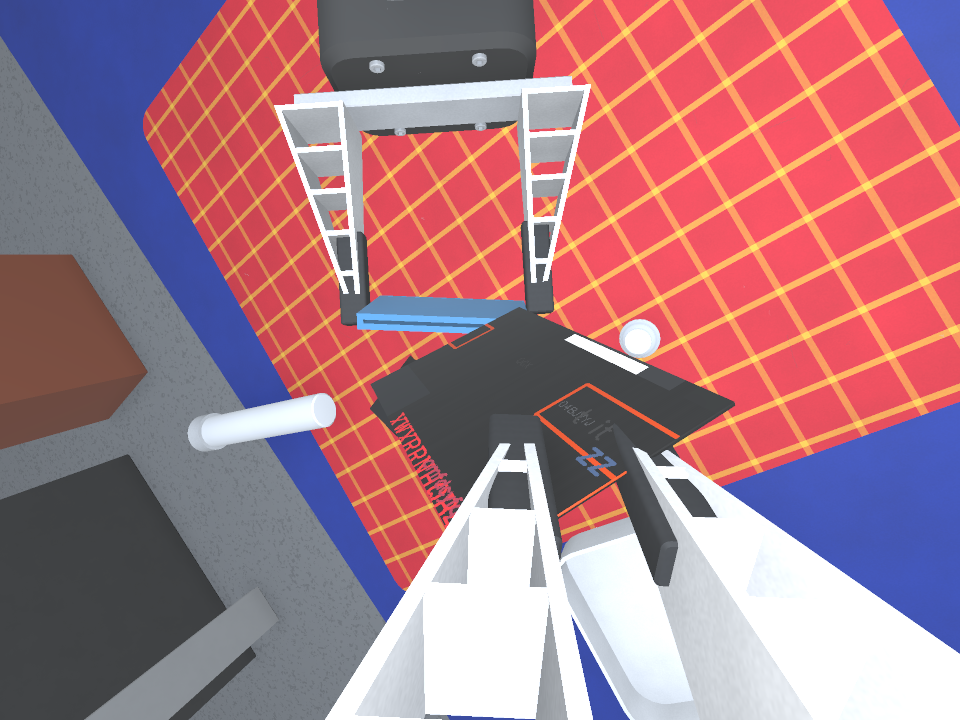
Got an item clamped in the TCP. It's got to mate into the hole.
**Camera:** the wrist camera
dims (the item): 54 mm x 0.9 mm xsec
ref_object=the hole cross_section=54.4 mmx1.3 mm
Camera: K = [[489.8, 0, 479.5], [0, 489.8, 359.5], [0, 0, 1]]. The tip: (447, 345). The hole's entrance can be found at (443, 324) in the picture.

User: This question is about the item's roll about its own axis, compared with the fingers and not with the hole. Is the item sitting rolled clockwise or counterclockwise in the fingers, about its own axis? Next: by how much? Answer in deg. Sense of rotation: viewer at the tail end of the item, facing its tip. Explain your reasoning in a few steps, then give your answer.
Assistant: Across its tip, its midline runs from (374, 382) to (515, 309)
Square in the fingers, that would run from (366, 351) to (519, 339)
So it's rolled about 24° counterclockwise
Answer: 24° counterclockwise

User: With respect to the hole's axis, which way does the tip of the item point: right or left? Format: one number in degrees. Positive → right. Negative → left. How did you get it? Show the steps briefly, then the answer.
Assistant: Tip at (447, 345)
50 mm back along its center line: (516, 402)
If it were straight, that would be at (428, 403)
The difference has a component of 87.3 px right
At about 4.44 px/mm, that's 87.3 / 4.44 = 19.7 mm
Its tail end leans asin(19.7 / 50) = 23° that way, so its tip points left
Answer: -23

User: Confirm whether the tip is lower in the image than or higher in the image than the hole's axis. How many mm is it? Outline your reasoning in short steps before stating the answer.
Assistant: Tip at (447, 345), hole at (443, 324)
Gap along the axis ≈ 10.8 mm
Pushed straight in, it lands at (450, 336)
Its miss has a component of 12.3 px toward the bottom of the picture
Scale that way ≈ 2.88 px/mm
Offset = 12.3 / 2.88 = 4.3 mm
Answer: 4.3 mm lower

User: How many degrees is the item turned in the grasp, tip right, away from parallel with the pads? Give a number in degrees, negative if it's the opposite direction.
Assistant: -23

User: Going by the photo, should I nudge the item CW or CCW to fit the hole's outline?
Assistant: Nudge it 24° CW.

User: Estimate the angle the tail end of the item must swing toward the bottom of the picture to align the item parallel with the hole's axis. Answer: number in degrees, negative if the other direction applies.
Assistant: -1

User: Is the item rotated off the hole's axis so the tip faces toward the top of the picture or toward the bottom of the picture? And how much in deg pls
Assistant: 1° up
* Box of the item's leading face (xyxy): [374, 308, 516, 384]
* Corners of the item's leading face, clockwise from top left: (374, 381), (515, 308), (516, 311), (375, 384)
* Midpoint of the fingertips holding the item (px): (571, 433)
